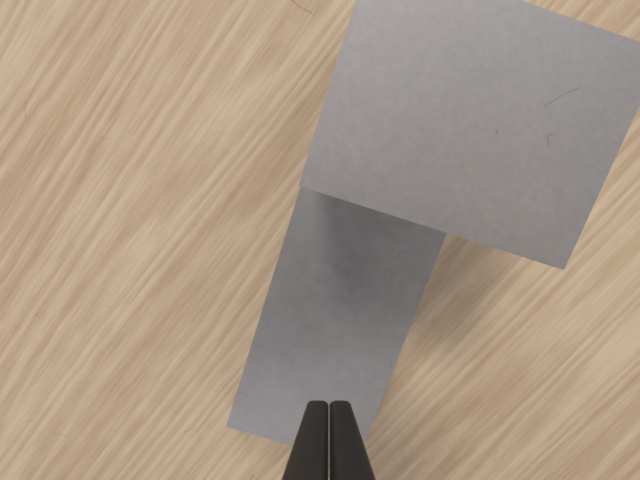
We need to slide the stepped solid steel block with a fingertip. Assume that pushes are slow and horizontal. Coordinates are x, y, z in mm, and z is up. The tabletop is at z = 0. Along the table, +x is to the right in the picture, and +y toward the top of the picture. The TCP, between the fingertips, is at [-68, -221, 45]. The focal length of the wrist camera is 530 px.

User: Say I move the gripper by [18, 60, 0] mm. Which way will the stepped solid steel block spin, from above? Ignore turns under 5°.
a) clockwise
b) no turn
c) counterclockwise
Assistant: b

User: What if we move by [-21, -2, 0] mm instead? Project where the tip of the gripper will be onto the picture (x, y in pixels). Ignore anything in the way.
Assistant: [229, 422]

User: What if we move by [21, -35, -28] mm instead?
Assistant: [402, 471]

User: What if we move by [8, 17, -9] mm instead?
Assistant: [365, 325]
